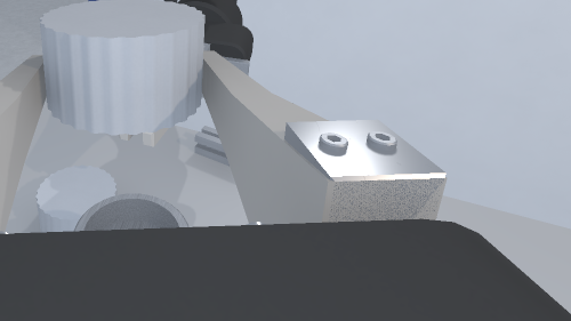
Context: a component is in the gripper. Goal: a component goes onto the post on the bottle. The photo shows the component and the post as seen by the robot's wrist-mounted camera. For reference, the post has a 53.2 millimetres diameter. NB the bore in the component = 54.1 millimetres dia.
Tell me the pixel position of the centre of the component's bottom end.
(124, 95)
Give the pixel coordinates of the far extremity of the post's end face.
(130, 193)
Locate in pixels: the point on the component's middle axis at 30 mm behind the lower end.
(122, 19)
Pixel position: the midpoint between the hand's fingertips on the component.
(123, 64)
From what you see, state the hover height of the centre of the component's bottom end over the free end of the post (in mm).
69 mm
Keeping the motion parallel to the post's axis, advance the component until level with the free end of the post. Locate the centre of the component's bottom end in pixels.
(129, 236)
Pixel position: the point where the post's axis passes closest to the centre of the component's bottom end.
(126, 93)
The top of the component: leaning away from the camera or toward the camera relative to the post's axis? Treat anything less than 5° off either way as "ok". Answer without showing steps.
ok
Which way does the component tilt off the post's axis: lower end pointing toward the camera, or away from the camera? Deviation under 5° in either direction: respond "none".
none
